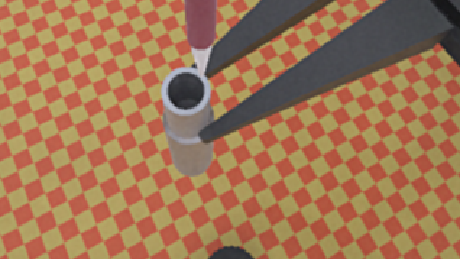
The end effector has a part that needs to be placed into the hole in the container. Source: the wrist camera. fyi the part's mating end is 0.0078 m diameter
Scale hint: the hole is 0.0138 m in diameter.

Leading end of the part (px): [201, 74]
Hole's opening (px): [185, 90]
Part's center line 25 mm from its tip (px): [201, 50]
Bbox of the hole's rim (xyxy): [167, 72, 204, 109]
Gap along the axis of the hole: 8 mm
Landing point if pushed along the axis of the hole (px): [201, 81]
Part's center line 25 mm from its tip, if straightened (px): [201, 50]
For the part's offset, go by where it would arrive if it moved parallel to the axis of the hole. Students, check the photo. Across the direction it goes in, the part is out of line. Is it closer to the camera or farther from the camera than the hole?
Farther
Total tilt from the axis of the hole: 0 deg
